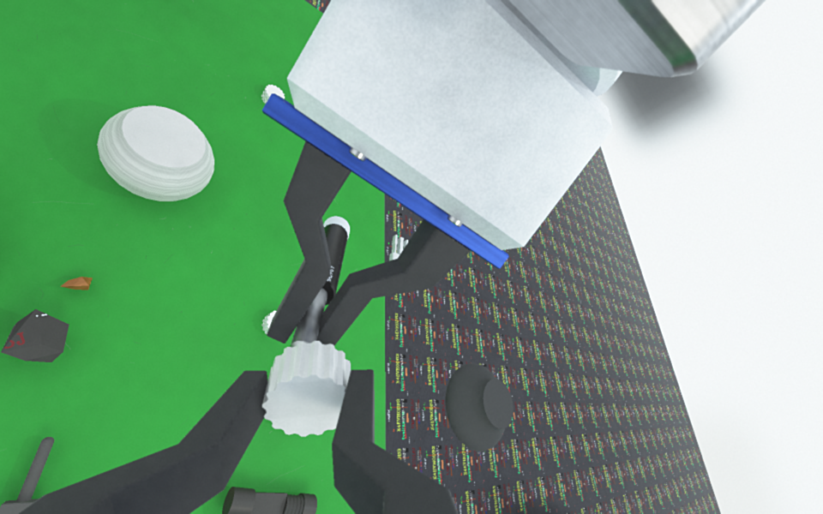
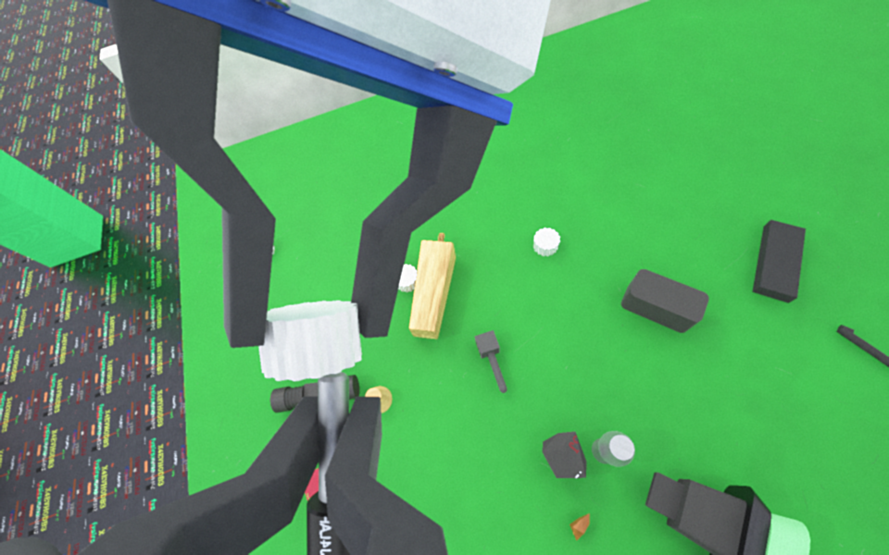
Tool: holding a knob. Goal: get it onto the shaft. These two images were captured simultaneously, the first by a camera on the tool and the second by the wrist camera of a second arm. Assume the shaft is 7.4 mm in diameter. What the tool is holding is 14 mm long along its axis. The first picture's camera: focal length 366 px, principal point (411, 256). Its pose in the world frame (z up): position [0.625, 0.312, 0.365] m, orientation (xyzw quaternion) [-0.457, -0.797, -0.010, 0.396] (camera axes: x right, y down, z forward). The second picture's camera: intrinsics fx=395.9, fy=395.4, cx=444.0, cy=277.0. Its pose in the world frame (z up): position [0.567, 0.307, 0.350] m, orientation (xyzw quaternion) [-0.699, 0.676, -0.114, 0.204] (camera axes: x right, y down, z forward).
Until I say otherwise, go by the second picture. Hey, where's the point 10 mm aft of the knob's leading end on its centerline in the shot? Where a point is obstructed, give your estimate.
(309, 324)
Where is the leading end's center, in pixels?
(314, 362)
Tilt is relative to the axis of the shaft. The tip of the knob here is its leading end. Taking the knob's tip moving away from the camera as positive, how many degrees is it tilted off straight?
4.3°
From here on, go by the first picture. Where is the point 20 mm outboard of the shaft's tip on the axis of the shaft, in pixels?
(285, 407)
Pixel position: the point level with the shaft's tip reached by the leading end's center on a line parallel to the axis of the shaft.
(313, 366)
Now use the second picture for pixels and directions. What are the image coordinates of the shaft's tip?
(333, 374)
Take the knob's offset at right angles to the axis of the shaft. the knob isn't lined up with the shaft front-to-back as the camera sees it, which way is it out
back, away from the camera
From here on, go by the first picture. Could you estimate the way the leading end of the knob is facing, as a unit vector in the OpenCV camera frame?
[-0.17, -0.45, 0.88]
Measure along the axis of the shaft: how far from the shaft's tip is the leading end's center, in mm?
2.1 mm
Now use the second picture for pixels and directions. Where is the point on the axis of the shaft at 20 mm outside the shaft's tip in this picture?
(332, 293)
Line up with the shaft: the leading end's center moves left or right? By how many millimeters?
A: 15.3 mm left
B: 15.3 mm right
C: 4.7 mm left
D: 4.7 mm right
D
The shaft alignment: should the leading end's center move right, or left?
Right
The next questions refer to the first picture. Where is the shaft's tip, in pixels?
(301, 352)
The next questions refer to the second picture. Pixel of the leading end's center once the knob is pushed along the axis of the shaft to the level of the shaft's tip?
(314, 370)
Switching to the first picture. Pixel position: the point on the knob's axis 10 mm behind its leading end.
(309, 396)
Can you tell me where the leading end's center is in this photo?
(311, 371)
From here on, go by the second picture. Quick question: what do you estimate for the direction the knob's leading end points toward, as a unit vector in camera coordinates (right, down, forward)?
[0.07, 0.99, 0.12]
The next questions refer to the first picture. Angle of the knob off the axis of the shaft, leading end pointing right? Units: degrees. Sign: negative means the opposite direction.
-5.4
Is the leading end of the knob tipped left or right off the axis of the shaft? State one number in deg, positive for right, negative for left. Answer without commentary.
-5.4
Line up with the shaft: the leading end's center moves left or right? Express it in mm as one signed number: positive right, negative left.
-4.6
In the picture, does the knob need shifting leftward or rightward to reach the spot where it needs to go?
It needs shifting leftward.
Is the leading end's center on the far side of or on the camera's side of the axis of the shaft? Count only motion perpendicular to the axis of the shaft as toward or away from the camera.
Far side
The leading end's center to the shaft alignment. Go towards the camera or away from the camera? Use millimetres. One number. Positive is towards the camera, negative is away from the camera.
5.0
